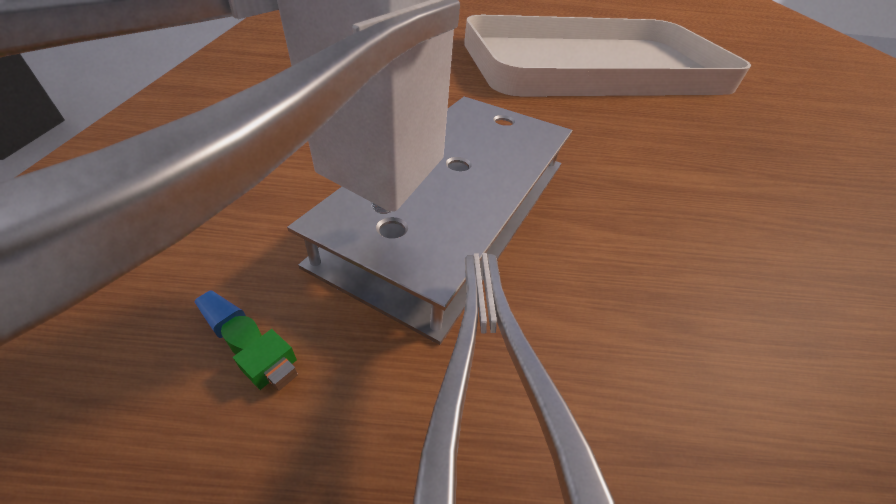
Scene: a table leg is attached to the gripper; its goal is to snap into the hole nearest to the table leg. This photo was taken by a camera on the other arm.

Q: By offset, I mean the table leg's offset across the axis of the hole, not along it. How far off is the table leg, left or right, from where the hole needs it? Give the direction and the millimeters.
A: 3 mm left
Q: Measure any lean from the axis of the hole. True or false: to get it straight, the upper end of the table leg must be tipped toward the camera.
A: False
